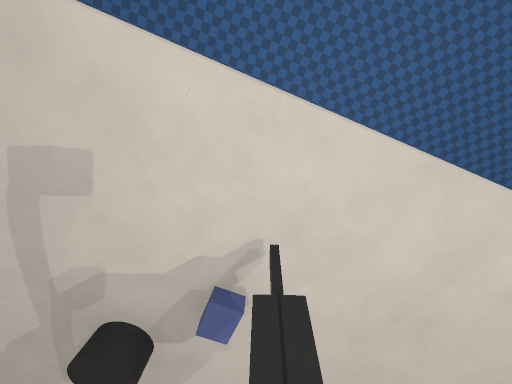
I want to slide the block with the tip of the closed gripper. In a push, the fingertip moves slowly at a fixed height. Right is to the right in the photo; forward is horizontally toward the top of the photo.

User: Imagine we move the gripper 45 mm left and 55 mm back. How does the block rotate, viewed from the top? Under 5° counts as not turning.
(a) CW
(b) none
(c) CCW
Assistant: c

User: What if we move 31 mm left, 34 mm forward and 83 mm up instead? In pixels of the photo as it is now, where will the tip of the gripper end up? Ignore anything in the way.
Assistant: (192, 328)
